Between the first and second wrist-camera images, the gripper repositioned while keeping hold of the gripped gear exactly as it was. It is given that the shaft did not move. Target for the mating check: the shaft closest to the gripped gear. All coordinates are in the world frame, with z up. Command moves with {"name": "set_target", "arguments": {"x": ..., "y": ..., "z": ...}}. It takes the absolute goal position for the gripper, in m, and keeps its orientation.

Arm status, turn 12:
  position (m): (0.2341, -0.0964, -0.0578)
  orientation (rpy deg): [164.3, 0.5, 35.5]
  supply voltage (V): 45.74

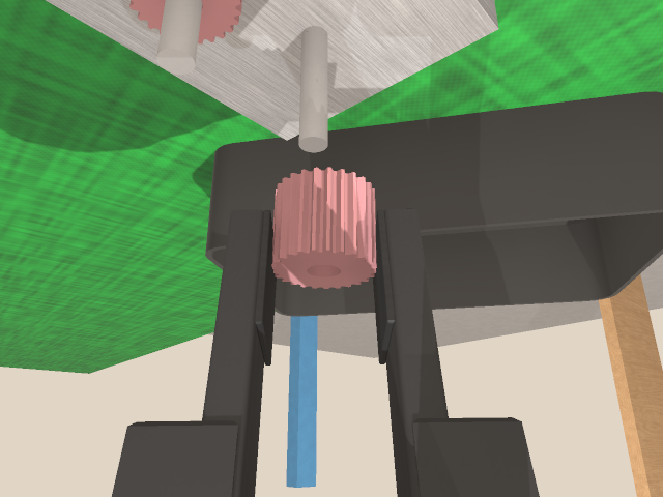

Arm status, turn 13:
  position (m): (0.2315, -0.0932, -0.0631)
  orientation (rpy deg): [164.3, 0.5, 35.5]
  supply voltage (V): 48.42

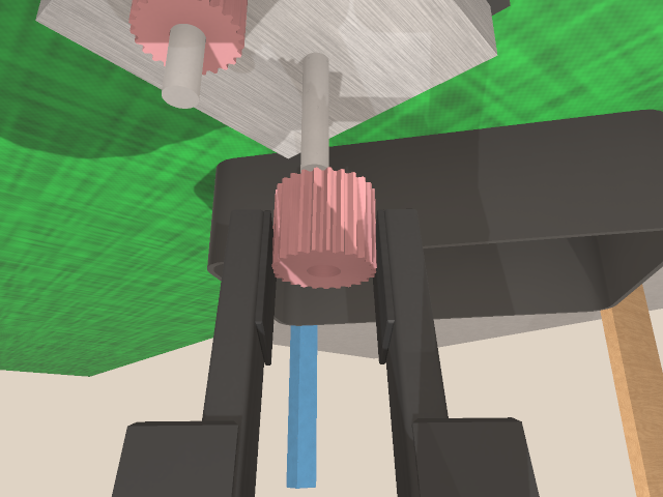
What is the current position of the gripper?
(0.2315, -0.0932, -0.0631)
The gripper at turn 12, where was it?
(0.2341, -0.0964, -0.0578)
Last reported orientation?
[164.3, 0.5, 35.5]
